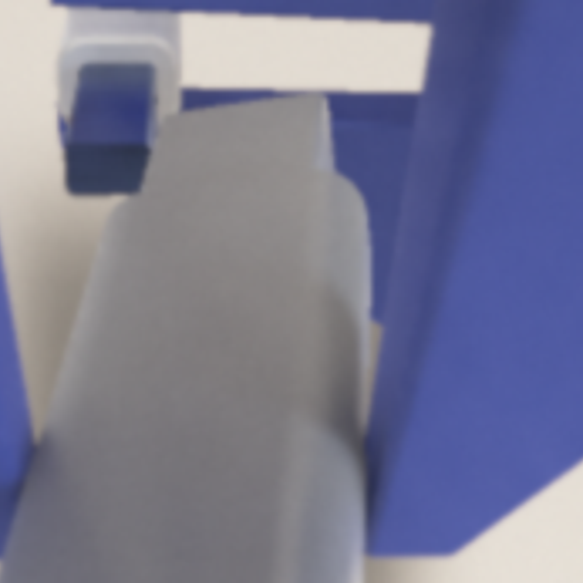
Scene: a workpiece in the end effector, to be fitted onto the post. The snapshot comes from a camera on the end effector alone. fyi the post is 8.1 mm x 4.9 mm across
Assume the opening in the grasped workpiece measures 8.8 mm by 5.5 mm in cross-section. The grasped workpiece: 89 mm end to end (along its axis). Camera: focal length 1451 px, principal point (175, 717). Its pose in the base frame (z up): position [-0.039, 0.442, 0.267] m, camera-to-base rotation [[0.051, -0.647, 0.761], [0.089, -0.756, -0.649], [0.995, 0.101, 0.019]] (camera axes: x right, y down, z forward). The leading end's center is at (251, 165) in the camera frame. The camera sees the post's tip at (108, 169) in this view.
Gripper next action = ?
Swing the workpiece's tail end 6° to the right and 4° toward the viewer, pivoting on its leading end. Turn it 10° clockwise, as seen from its tail end. Shift the workpiece 13.0 mm to the left and 1.1 mm away from the viewer. Then guide it straight on.

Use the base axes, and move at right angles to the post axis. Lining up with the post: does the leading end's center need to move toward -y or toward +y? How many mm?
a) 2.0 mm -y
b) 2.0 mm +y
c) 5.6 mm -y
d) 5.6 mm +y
a

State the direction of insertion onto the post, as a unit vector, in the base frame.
[1.00, 0.00, -0.04]

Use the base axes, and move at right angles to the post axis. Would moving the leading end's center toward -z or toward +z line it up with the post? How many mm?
-z, 12.9 mm

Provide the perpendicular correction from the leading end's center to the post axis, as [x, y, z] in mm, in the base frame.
[-0.5, -2.0, -12.9]

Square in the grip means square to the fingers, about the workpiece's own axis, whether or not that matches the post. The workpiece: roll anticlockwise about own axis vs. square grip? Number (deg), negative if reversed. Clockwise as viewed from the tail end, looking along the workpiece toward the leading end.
10

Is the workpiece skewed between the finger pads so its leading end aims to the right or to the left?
Right

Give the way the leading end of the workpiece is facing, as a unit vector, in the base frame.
[1.00, 0.08, 0.05]

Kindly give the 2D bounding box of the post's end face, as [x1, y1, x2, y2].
[61, 142, 153, 196]

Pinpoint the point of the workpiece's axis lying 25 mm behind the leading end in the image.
(228, 304)

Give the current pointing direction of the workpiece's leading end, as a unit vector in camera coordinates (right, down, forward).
[0.11, -0.70, 0.70]

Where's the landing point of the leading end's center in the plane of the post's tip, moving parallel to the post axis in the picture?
(250, 160)
